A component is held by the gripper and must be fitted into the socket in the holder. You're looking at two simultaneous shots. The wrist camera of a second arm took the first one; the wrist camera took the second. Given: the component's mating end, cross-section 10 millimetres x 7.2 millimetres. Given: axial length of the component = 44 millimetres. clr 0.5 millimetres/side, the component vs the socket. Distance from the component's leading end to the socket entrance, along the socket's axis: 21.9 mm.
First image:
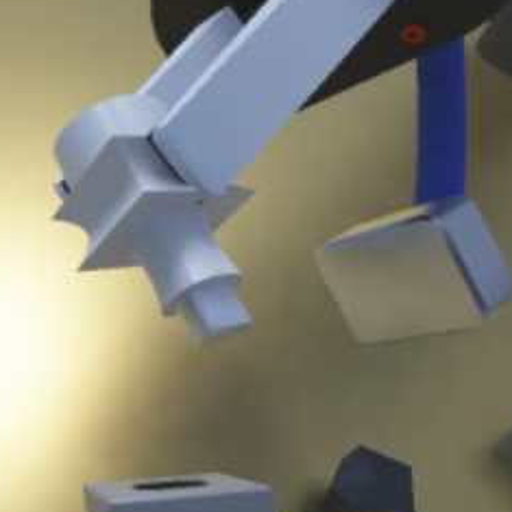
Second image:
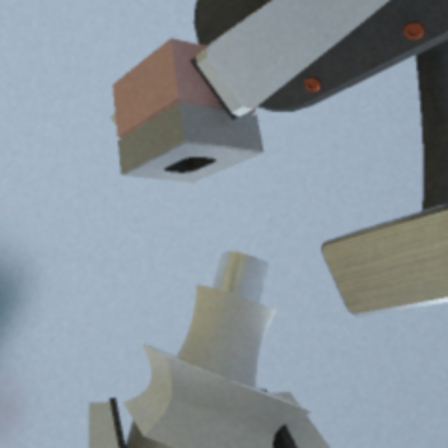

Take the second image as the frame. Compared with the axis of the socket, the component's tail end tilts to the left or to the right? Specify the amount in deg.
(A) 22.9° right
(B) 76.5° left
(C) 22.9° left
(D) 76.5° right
C
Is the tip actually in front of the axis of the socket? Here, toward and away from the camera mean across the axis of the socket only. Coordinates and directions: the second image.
yes
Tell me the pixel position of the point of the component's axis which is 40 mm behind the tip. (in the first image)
(120, 151)
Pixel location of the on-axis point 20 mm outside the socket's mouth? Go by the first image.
(152, 352)
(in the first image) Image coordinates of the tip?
(224, 335)
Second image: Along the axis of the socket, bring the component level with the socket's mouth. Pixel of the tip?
(226, 146)
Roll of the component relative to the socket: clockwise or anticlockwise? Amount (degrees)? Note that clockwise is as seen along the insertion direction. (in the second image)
anticlockwise, 24.8°
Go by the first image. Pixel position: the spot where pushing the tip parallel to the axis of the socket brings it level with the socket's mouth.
(246, 477)
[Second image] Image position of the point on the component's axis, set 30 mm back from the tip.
(201, 424)
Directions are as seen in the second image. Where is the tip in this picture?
(244, 257)
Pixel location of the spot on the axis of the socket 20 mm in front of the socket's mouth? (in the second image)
(202, 258)
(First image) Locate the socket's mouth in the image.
(169, 485)
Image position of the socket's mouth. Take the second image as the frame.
(189, 165)
